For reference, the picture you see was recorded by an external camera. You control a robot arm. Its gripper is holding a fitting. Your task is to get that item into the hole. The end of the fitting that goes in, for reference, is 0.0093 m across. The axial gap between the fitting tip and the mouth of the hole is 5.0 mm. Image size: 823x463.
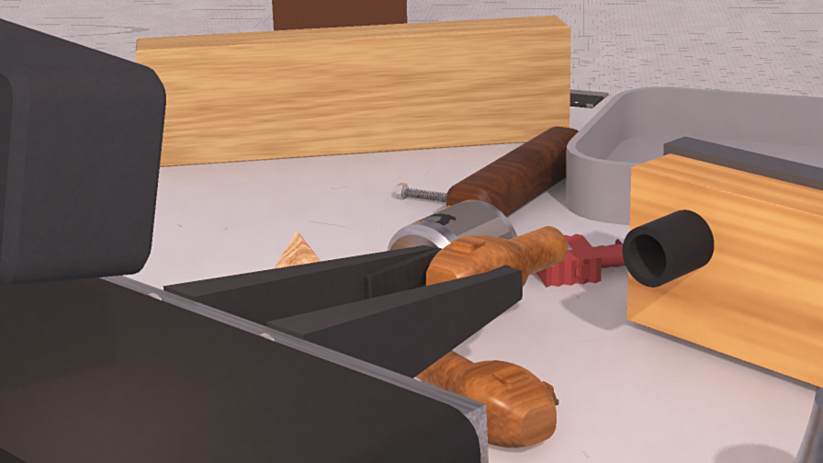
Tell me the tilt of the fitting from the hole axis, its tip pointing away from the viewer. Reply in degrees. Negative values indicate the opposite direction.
5
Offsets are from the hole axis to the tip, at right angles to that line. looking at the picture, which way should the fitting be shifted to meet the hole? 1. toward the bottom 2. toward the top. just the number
1
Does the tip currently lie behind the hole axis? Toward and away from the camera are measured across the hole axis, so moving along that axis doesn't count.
Yes
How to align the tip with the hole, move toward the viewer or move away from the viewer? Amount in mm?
21.4 mm toward
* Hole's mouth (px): [647, 256]
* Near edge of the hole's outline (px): [663, 250]
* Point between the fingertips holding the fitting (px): [475, 270]
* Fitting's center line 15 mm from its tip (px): [512, 259]
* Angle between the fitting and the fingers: 4°
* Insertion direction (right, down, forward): [0.73, -0.25, 0.64]
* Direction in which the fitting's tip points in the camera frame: [0.68, -0.22, 0.70]
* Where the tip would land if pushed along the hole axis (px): [566, 239]
